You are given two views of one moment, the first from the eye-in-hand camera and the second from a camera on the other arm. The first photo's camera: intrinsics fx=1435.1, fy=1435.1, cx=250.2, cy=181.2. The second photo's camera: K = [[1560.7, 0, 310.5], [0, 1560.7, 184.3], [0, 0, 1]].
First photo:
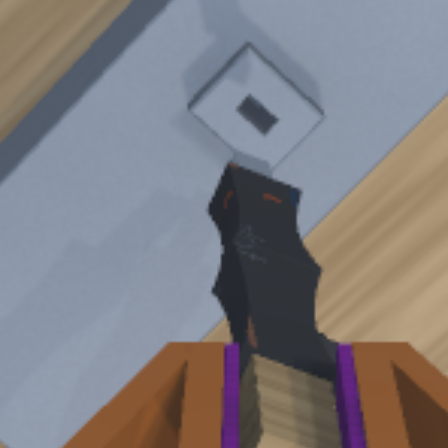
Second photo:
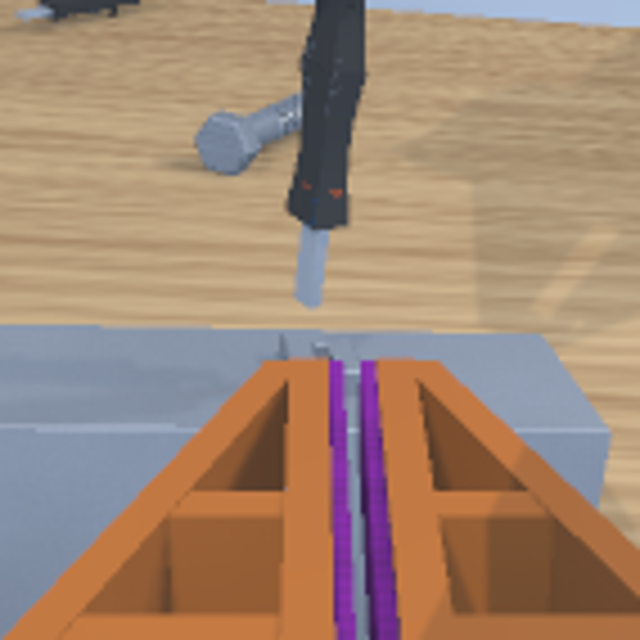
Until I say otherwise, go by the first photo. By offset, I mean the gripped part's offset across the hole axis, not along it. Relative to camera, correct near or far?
Near
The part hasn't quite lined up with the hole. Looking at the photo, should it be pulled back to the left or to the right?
It should be pulled back to the right.
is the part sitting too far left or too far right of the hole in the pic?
too far left
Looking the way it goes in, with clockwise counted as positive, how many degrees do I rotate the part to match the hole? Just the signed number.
+21
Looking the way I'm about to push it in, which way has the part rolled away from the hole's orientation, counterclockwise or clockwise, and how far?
Counterclockwise, 21°.
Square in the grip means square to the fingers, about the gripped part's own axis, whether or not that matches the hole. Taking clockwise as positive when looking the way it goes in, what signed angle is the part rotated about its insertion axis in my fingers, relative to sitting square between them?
23°
